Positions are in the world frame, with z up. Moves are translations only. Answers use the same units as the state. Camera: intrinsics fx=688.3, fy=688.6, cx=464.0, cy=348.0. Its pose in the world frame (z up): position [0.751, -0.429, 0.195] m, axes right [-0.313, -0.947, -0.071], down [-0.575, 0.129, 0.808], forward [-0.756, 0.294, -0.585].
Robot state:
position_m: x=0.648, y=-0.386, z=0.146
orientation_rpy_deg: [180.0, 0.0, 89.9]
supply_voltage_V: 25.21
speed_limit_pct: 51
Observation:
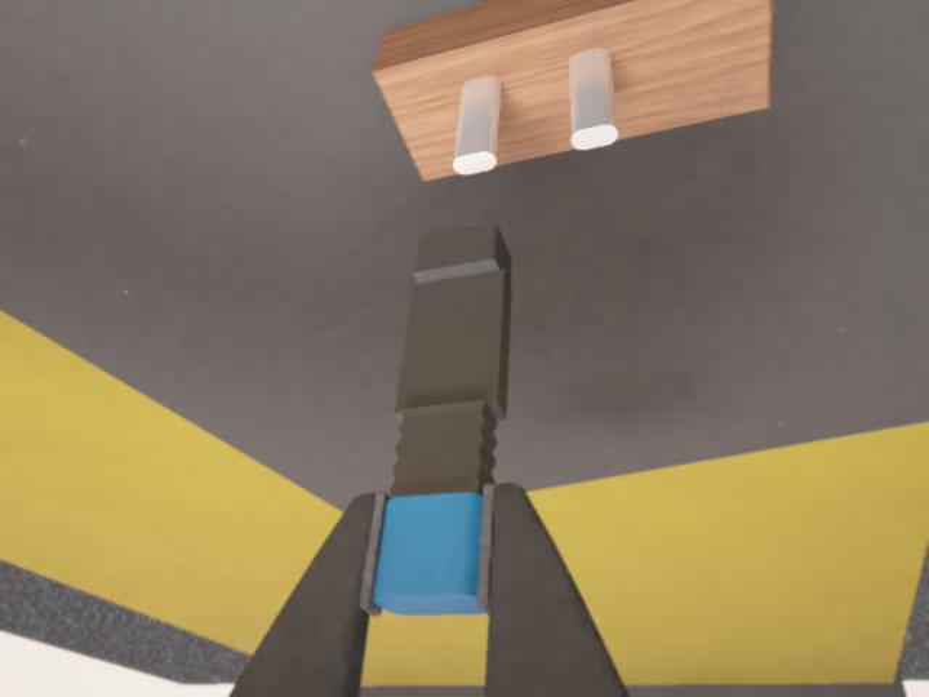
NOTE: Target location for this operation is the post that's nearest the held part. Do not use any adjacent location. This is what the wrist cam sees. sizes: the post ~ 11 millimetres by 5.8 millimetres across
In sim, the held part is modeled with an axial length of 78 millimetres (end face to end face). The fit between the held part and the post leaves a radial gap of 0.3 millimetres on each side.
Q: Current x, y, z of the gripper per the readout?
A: x=0.648, y=-0.386, z=0.146
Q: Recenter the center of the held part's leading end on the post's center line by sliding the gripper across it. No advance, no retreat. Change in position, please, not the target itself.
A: x=0.000, y=0.000, z=0.000
